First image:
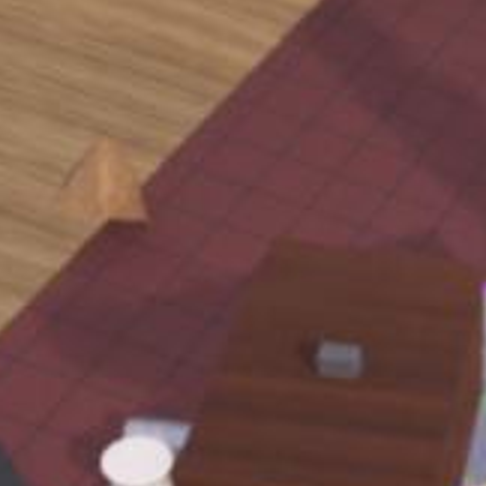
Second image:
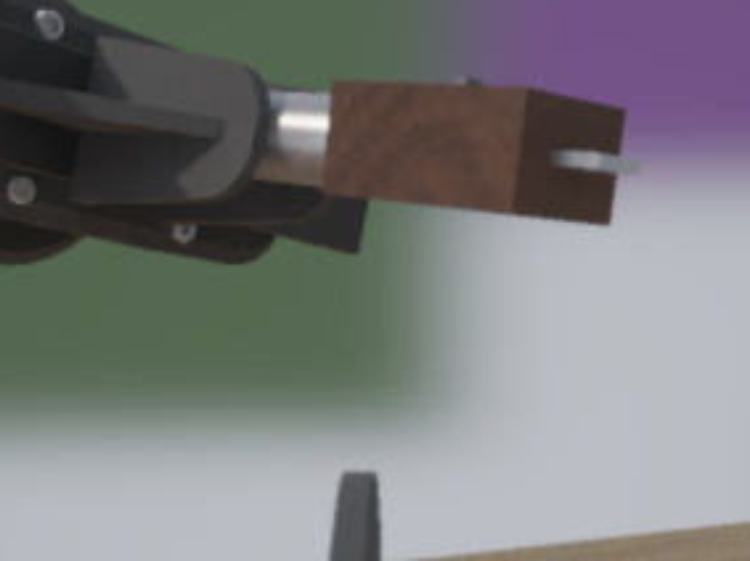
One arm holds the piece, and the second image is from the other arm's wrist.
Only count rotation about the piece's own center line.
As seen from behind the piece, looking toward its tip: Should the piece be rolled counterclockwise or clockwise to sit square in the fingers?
Counterclockwise
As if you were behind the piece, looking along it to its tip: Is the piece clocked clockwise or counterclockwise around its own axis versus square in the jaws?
Clockwise
